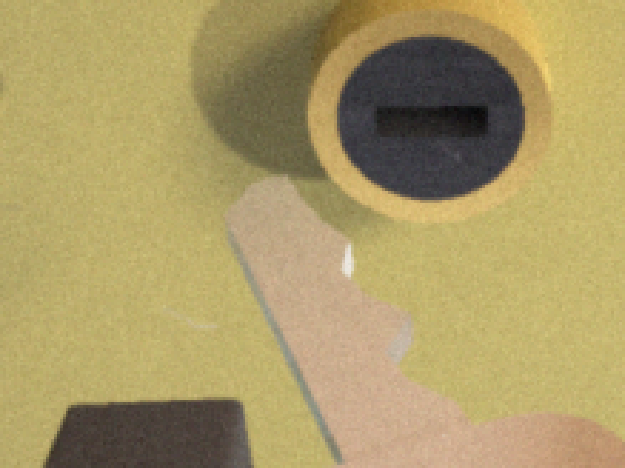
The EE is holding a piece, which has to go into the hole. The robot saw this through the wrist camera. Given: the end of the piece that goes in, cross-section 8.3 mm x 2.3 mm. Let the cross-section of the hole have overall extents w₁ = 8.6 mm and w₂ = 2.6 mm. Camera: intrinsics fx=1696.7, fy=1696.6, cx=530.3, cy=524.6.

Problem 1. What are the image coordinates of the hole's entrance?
[431, 121]

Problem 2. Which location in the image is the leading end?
[271, 192]

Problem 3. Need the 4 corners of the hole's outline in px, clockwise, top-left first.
[373, 106], [487, 105], [487, 135], [375, 137]

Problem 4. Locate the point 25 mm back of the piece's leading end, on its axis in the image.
[388, 411]

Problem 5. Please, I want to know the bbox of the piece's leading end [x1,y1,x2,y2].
[252, 174, 290, 210]

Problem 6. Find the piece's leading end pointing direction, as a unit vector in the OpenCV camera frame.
[-0.38, -0.66, 0.64]

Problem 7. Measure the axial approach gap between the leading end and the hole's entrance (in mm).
10 mm

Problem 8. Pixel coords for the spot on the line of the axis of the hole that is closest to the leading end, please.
[432, 193]

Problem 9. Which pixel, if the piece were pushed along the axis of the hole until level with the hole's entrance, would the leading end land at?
[278, 119]

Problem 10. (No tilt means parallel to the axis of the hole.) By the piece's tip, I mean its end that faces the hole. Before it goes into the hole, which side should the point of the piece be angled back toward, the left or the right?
It should be angled back toward the right.

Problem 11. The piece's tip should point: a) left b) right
b
